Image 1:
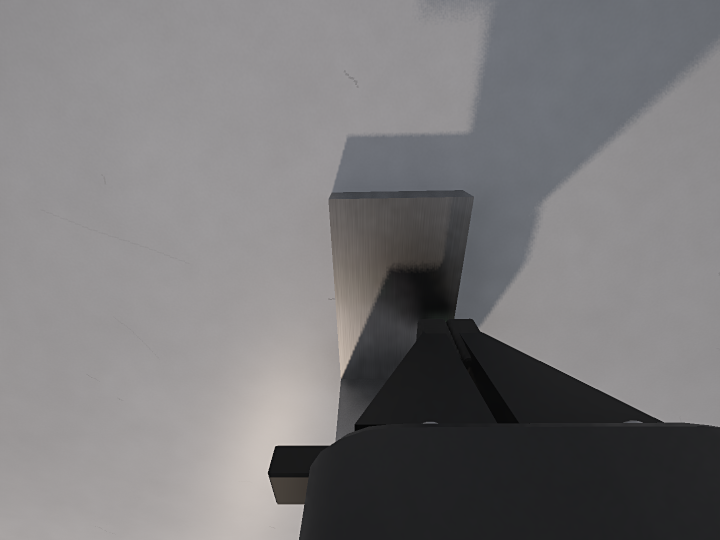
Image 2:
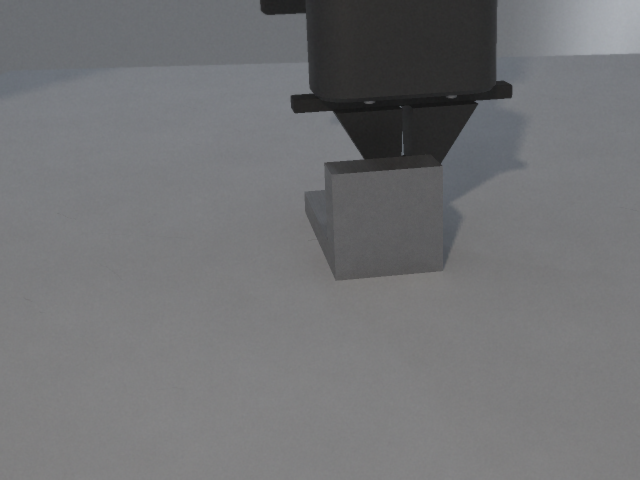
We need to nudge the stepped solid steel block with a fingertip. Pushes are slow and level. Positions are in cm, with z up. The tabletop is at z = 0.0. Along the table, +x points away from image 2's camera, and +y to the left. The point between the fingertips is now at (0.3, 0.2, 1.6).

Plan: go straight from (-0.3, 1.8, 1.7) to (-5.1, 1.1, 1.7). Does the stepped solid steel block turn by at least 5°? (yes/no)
no
